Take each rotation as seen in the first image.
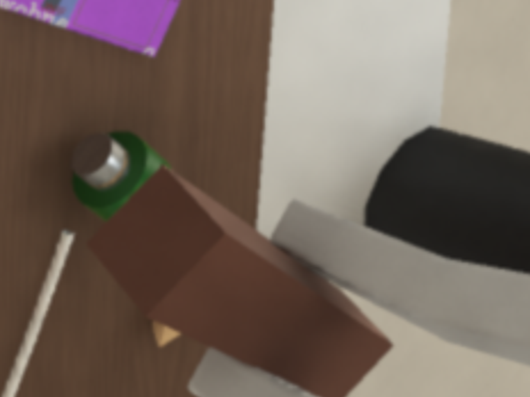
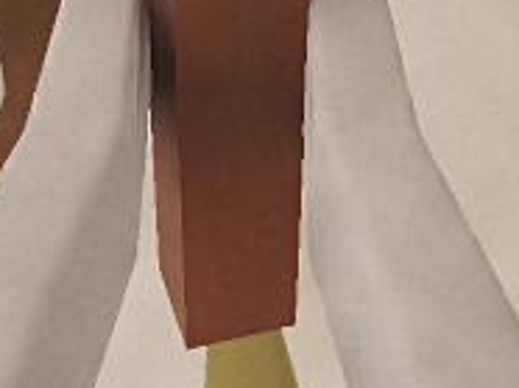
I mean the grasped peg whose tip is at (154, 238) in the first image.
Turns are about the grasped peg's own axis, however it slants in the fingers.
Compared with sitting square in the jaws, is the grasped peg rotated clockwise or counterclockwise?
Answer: clockwise
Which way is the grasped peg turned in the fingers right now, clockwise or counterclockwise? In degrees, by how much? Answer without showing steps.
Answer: clockwise, 17 degrees
